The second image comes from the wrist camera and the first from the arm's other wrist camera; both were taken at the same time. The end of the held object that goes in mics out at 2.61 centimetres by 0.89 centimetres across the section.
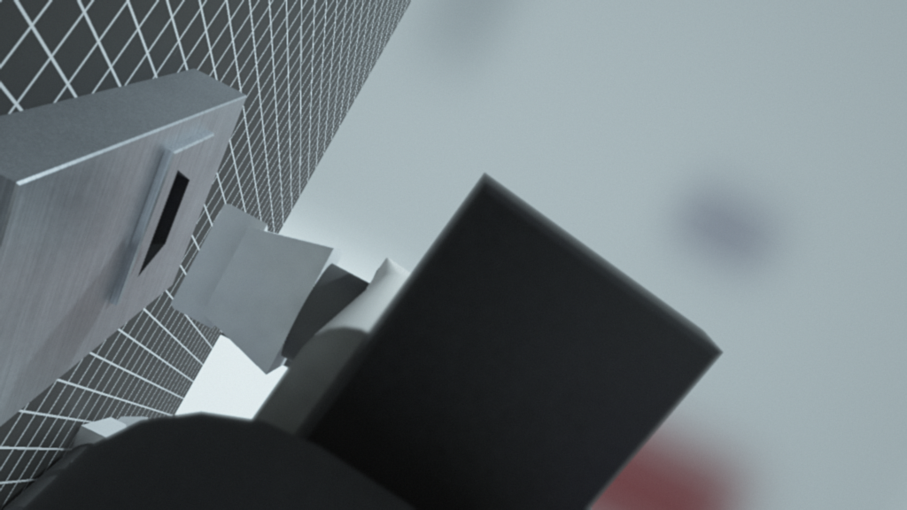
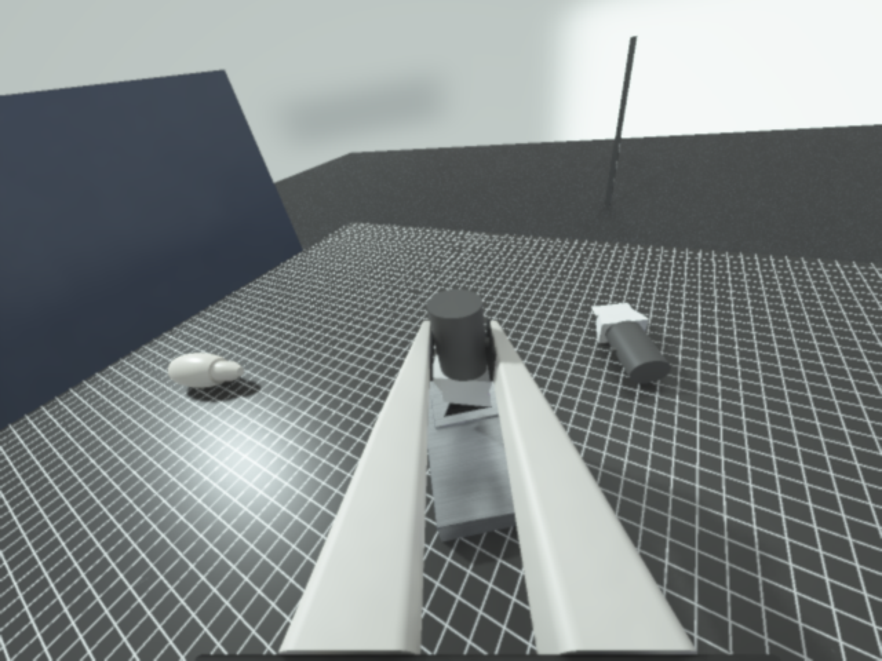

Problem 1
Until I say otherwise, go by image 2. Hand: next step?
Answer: Swing the held object's tail end 3.8 degrees to the far side, pivoting on its tip. Twist it 20.9 degrees counterclockwise, as seen from its tail end. Move the held object 1.7 mm left and 5.0 mm to the far side. Then slide it straight in.
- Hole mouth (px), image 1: [167, 218]
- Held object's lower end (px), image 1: [203, 254]
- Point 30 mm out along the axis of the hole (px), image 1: [284, 277]
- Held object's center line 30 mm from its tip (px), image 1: [320, 316]
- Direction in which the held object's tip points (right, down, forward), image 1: [-0.88, -0.47, 0.00]
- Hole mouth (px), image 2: [466, 405]
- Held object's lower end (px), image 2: [468, 398]
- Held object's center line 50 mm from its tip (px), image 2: [458, 331]
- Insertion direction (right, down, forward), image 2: [0.15, 0.77, 0.62]
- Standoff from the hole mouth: 11.9 mm
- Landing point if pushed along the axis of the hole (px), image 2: [470, 411]
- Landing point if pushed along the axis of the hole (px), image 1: [155, 230]
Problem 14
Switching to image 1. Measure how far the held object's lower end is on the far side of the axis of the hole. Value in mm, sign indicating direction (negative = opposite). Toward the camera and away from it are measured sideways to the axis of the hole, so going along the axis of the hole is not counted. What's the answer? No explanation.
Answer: -3.9
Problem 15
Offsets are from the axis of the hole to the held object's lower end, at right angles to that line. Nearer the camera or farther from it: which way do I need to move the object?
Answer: Farther from it.
